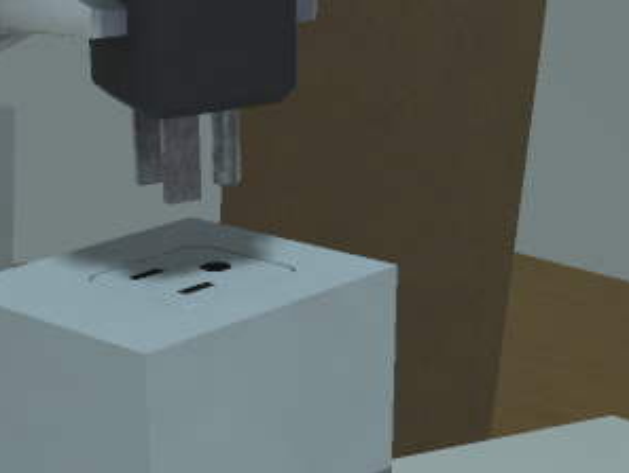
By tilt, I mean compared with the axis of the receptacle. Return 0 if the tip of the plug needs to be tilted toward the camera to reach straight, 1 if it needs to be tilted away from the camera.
0

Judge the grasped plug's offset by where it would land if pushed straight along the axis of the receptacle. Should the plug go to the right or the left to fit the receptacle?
It should go to the left.
